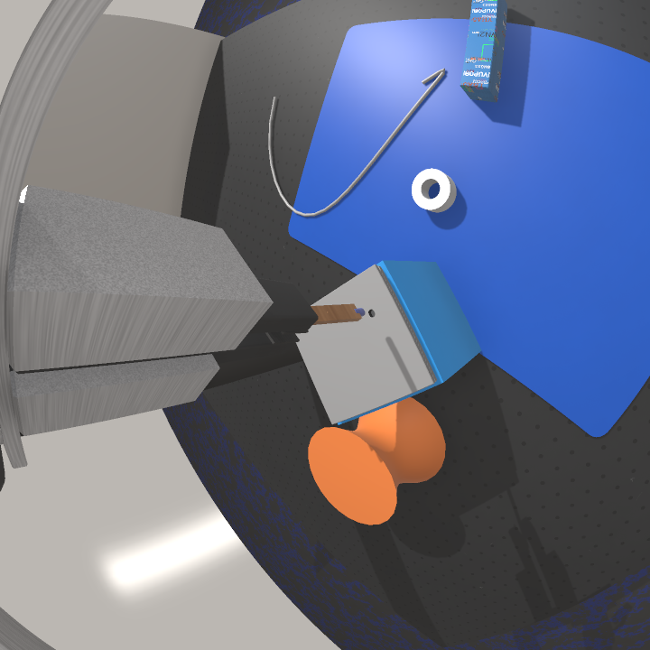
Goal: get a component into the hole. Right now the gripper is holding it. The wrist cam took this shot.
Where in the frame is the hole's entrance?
(371, 313)
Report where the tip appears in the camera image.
(362, 312)
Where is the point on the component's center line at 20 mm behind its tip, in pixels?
(342, 313)
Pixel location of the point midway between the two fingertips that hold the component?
(290, 318)
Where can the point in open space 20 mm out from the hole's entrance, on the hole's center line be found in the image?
(357, 313)
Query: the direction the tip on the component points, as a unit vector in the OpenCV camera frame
[0.59, -0.07, 0.80]
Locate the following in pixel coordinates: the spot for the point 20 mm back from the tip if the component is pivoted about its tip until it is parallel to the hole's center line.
(345, 311)
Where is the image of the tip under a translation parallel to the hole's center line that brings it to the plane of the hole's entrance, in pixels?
(371, 312)
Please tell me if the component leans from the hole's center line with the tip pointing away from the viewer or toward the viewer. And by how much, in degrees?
6° toward
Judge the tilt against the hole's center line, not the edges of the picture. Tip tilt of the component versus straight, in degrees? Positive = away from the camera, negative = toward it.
-6°
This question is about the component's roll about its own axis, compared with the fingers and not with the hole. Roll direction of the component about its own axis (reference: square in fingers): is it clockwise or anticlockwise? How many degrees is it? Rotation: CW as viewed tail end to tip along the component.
Hard to tell from this view: probably between 19° clockwise and 13° anticlockwise. I'd look again from closer, or from another side.
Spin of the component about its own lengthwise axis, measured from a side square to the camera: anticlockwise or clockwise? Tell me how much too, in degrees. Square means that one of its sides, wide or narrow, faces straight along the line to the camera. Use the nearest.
Hard to tell from this view: probably between 13° anticlockwise and 45° anticlockwise. A closer look or another angle would help.
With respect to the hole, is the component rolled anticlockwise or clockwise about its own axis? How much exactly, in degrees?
Hard to tell from this view: somewhere between 2° clockwise and 30° anticlockwise. I'd look again from closer, or from another side.
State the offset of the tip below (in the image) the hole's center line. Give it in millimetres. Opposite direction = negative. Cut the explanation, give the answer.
-1
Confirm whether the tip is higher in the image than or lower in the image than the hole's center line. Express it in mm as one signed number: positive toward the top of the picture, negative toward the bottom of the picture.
1
